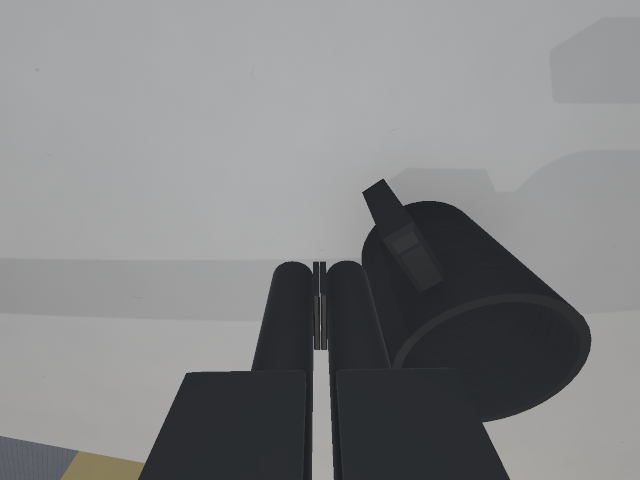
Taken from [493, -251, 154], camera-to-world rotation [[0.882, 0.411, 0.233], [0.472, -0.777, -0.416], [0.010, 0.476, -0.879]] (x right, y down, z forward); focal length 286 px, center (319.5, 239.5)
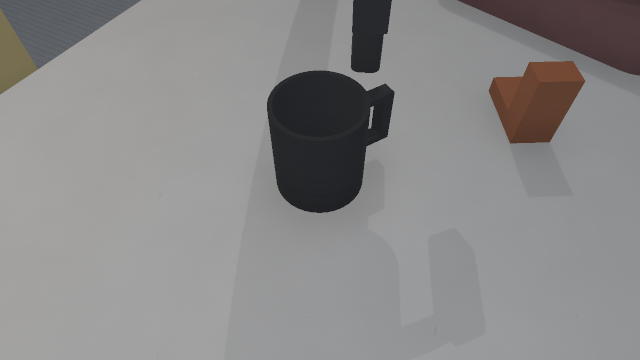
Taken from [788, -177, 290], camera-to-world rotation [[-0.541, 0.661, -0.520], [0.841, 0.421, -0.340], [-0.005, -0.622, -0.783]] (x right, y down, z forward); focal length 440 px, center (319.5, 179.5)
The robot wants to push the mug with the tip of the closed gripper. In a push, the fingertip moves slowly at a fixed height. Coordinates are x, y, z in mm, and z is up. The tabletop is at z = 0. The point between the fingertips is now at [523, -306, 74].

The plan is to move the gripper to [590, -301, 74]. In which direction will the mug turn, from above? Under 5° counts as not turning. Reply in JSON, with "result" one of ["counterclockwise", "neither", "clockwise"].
{"result": "neither"}

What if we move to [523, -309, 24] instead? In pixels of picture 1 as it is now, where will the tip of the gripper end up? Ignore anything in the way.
[316, 230]

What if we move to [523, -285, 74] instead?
[351, 241]
